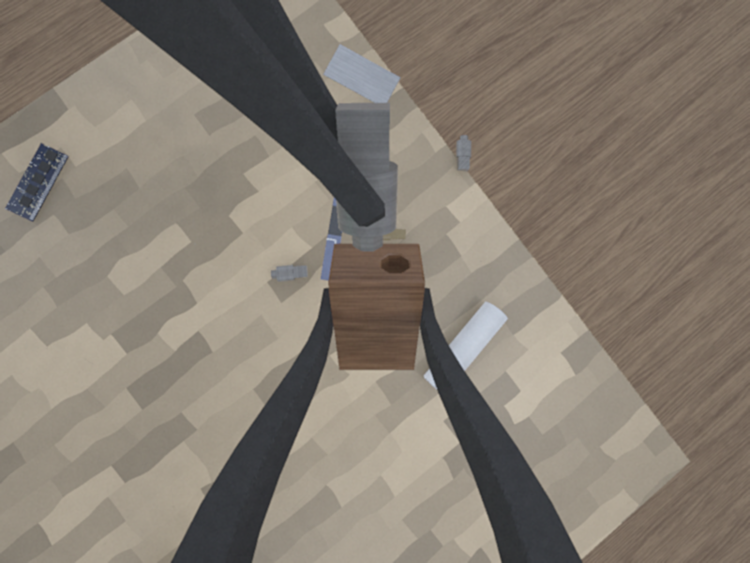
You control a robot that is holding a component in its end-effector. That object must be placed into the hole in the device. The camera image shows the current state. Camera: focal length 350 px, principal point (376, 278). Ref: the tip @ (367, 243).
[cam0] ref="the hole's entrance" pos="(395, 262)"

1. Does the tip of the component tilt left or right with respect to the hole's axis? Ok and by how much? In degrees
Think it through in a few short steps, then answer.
Tip at (367, 243)
30 mm back along its center line: (364, 144)
If it were straight, that would be at (366, 147)
The difference has a component of 1.5 px left
At about 3.93 px/mm, that's 1.5 / 3.93 = 0.4 mm
Its back end leans asin(0.4 / 30) = 1° that way, so its tip points right
So: right, 1°
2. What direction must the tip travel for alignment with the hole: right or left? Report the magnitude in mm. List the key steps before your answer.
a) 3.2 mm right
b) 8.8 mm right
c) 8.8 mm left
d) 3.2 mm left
Tip at (367, 243), hole at (395, 262)
Gap along the axis ≈ 9.9 mm
Pushed straight in, it lands at (368, 267)
Its miss has a component of 26.5 px left
Scale that way ≈ 3.01 px/mm
Offset = 26.5 / 3.01 = 8.8 mm
So: b
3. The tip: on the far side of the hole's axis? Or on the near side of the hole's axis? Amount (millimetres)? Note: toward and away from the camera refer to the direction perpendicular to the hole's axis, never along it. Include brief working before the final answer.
Tip at (367, 243), hole at (395, 262)
Gap along the axis ≈ 9.9 mm
Pushed straight in, it lands at (368, 267)
Its miss has a component of 4.8 px to the near side
Scale that way ≈ 1.95 px/mm
Offset = 4.8 / 1.95 = 2.5 mm
So: near side, 2.5 mm
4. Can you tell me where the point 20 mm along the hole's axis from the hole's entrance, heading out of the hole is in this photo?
(397, 210)
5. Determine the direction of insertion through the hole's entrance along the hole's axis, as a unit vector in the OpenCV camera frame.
[0.00, 0.74, 0.67]
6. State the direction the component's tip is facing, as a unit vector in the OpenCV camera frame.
[0.01, 0.77, 0.63]
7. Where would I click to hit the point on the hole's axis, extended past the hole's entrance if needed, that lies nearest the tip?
(396, 238)
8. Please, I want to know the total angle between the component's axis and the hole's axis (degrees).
3°
